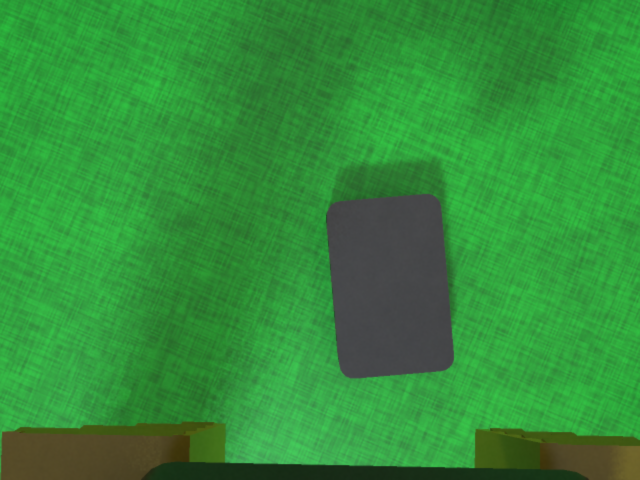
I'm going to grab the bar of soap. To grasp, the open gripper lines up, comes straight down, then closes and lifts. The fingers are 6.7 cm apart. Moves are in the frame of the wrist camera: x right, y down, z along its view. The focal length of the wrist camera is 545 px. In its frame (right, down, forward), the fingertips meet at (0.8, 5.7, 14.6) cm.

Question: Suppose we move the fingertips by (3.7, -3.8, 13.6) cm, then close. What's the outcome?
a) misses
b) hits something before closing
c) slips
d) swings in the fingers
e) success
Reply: b

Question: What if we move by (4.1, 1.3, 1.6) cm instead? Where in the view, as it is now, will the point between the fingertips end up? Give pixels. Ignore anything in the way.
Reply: (484, 474)

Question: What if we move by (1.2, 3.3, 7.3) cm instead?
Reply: (369, 462)

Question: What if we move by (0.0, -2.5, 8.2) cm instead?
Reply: (339, 315)

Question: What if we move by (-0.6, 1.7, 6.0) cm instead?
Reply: (325, 436)
